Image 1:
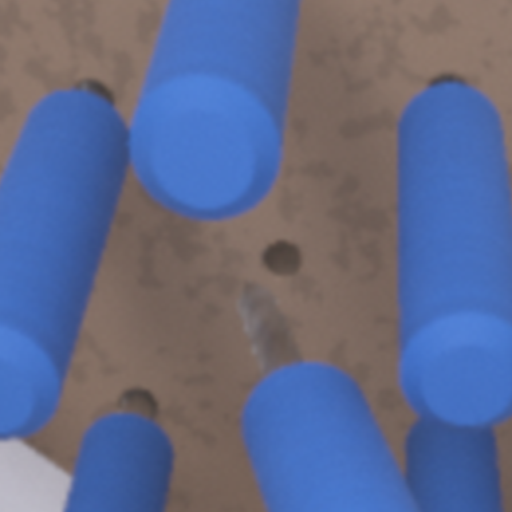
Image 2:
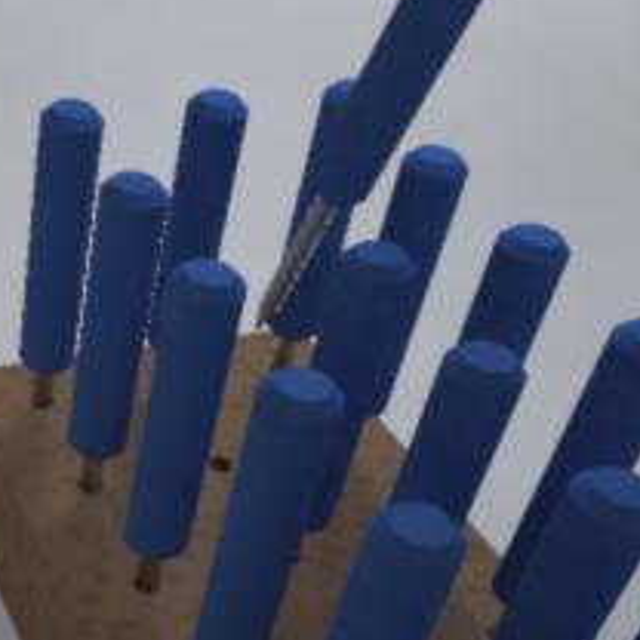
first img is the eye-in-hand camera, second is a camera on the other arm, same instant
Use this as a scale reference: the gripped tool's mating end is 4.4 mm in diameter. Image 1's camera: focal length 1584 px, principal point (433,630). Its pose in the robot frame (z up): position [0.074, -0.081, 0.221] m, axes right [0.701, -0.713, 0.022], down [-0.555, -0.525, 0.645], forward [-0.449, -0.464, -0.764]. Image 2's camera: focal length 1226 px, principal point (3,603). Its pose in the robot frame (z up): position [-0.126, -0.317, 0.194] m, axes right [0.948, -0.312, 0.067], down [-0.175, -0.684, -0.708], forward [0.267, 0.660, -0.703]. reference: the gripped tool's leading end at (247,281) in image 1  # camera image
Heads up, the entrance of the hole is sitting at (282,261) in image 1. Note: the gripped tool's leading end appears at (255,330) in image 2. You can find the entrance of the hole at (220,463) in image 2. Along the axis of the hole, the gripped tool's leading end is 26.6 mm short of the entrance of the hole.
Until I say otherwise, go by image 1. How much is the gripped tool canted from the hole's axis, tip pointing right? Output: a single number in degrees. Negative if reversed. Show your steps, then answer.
Tip at (247,281)
30 mm back along its center line: (297,402)
If it were straight, that would be at (227,427)
The difference has a component of 66.7 px right
At about 10.31 px/mm, that's 66.7 / 10.31 = 6.5 mm
Its rear end leans asin(6.5 / 30) = 13° that way, so its tip points left
Answer: -13

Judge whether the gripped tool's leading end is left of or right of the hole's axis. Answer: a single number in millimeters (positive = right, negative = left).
-3.8

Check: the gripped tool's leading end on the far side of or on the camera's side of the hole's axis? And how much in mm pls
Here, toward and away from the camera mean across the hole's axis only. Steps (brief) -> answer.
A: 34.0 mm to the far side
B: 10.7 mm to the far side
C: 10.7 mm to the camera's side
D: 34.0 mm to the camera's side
Image 1: tip at (247,281), hole at (282,261)
Image 2: tip at (255,330), hole at (220,463)
Let g be the gap along the axis, d the offset away from image 1's camera, and s the offset to the right in image 1
s ≈ -3.8 mm
In image 1 it looks 2.7 mm out along the axis: 0.46 g + 0.89 d + 0.02 s = 2.7
In image 2 it looks 28.1 mm out along the axis: 0.8 g - 0.55 d - 0.22 s = 28.1
Solving: g = 26.7 mm, d = -10.7 mm
Answer: C

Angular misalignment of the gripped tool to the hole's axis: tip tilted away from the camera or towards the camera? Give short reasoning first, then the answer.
Tip at (247,281)
30 mm back along its center line: (297,402)
If it were straight, that would be at (227,427)
The difference has a component of 29.5 px towards the camera
At about 8.67 px/mm, that's 29.5 / 8.67 = 3.4 mm
Its rear end leans asin(3.4 / 30) = 7° that way, so its tip points away from the camera
Answer: Away
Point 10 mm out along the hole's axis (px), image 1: (278,298)
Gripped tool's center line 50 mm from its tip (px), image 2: (382,104)
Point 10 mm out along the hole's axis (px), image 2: (230,426)
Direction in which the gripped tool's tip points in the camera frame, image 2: [-0.30, 0.65, 0.70]
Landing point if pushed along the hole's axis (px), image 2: (230,434)
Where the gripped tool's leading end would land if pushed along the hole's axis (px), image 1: (262,180)

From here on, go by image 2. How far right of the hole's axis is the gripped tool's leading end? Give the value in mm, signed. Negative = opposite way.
0.4
